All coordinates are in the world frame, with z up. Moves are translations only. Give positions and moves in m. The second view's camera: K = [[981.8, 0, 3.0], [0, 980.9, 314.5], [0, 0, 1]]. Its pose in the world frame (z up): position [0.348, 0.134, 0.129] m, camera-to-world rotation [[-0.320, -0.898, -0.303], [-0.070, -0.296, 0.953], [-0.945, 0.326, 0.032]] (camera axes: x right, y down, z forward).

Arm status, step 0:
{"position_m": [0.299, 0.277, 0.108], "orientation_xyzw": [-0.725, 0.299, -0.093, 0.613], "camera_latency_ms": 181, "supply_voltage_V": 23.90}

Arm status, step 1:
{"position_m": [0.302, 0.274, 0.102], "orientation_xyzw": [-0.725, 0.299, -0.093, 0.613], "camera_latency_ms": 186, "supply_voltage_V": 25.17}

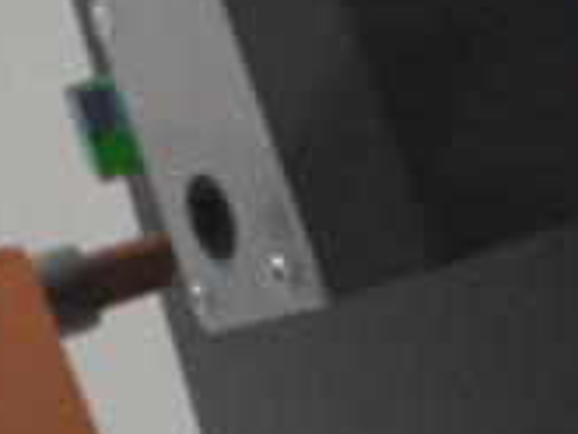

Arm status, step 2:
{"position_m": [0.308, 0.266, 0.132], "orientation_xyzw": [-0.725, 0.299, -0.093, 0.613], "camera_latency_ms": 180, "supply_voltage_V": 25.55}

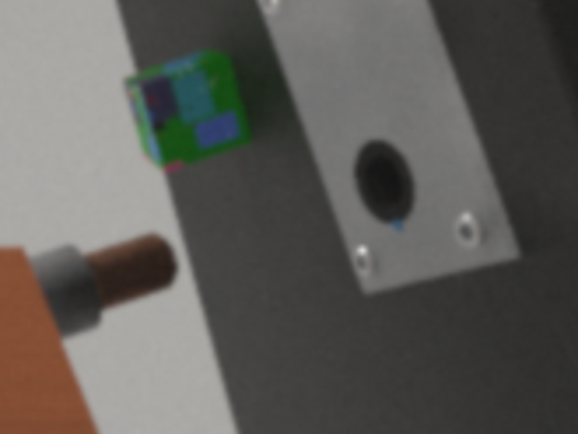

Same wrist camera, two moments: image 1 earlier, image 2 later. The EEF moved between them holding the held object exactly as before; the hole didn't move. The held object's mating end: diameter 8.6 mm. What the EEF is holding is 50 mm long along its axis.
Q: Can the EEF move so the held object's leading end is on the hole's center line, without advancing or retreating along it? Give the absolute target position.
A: [0.308, 0.269, 0.133]
